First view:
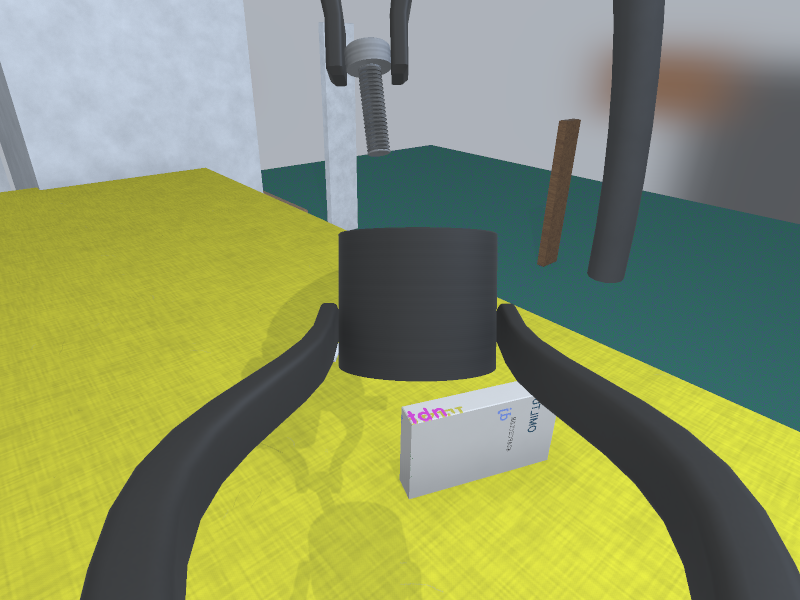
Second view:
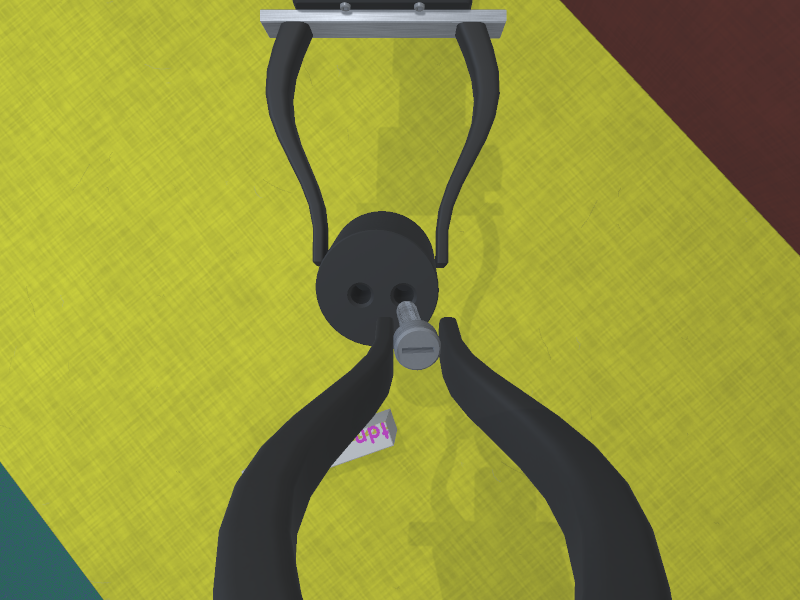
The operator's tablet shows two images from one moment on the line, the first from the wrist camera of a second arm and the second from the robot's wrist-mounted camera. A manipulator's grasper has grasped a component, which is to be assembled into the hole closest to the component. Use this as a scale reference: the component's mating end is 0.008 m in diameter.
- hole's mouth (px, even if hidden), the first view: (383,234)
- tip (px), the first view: (379,153)
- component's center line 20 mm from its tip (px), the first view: (372,93)
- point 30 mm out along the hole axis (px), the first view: (383,145)
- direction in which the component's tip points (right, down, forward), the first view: [0.11, 0.99, 0.05]
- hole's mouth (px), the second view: (403,295)
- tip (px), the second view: (406,310)
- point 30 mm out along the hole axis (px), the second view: (402,322)
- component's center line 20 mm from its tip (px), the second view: (412,331)
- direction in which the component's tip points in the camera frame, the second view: [-0.09, -0.35, 0.93]
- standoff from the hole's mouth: 26.5 mm
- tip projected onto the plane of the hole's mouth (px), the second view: (407,288)
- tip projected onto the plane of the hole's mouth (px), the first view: (379,233)
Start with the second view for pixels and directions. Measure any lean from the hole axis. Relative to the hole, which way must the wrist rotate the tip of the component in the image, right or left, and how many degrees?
Right, 7 degrees
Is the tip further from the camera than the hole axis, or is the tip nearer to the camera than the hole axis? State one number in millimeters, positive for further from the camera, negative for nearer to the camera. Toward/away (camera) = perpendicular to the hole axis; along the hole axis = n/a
-3.6
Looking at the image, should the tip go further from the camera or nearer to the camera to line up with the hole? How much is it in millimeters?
3.6 mm further
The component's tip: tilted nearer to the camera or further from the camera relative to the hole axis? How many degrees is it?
0°
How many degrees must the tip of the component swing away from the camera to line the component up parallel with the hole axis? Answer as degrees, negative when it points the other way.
0
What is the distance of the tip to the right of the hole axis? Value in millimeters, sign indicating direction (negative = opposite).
1.4
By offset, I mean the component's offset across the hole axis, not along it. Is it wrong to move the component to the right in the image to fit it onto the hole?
Yes
